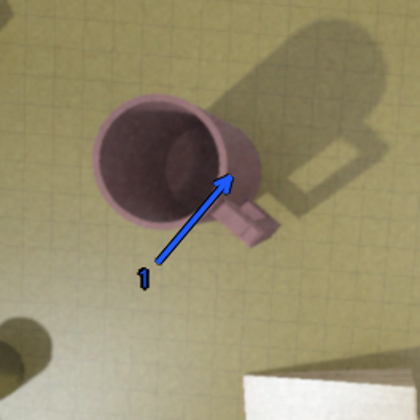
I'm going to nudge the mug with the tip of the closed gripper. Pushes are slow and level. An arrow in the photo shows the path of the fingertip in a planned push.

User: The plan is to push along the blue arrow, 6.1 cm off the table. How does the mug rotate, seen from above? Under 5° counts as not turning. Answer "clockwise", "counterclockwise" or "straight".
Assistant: counterclockwise
